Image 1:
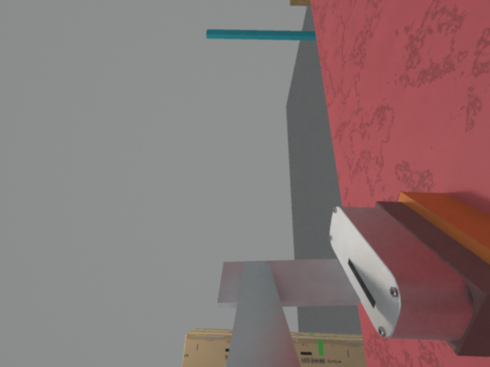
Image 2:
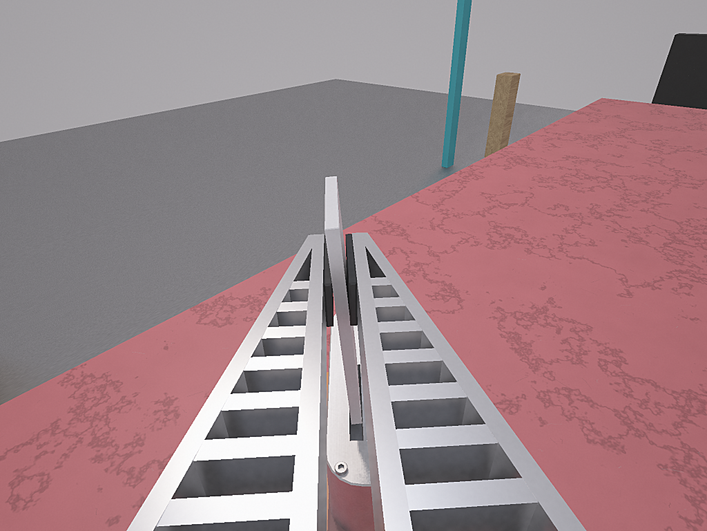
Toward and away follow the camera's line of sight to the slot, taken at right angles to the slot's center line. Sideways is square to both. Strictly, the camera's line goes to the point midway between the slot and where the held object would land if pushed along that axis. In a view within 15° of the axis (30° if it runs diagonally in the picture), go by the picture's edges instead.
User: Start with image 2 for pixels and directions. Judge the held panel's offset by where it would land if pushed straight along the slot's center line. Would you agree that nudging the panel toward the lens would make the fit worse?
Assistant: No
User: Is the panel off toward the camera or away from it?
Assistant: away
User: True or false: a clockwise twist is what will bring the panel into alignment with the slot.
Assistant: True
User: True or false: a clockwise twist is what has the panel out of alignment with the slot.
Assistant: False
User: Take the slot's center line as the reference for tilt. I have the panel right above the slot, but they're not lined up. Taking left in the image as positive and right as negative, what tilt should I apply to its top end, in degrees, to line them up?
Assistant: -4°
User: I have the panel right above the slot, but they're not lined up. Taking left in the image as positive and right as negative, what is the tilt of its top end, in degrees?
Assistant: 4°
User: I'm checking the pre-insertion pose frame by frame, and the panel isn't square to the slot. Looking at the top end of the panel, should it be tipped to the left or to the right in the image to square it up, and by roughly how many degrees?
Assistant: To the right, about 4°
